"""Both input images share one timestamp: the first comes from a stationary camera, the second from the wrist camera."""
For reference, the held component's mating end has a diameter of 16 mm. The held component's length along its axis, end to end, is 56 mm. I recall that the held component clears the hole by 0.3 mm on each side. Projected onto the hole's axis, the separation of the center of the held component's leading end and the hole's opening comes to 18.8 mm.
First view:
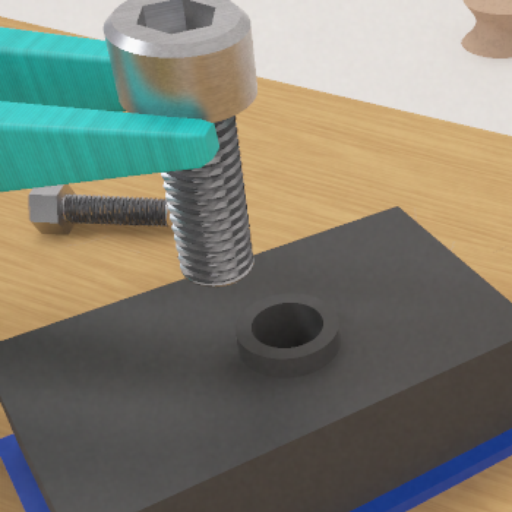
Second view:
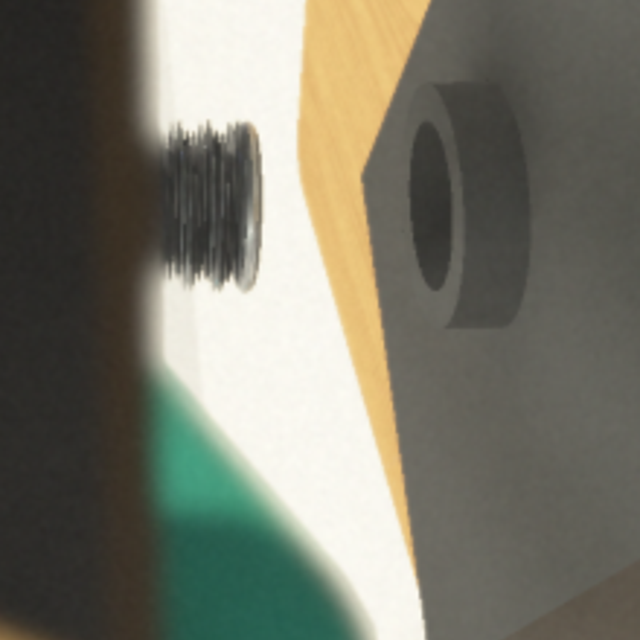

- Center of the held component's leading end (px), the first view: [217, 265]
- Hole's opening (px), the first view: [287, 324]
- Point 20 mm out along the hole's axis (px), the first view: [279, 254]
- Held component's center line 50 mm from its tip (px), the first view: [181, 46]
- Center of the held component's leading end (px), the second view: [252, 207]
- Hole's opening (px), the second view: [429, 205]
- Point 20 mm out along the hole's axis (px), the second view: [222, 211]
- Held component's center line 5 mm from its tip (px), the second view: [196, 205]
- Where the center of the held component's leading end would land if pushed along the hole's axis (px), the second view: [467, 200]
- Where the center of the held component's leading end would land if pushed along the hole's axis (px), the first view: [229, 331]
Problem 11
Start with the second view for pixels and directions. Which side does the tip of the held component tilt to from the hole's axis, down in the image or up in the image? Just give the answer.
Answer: Down
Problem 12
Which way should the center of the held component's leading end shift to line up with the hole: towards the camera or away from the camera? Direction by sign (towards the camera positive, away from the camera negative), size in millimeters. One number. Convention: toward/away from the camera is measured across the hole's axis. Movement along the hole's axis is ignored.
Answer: -13.3
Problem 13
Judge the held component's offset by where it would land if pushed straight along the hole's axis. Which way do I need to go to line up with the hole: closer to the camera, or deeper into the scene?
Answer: Deeper into the scene.
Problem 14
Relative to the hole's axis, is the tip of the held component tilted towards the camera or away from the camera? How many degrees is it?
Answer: Towards, 1°
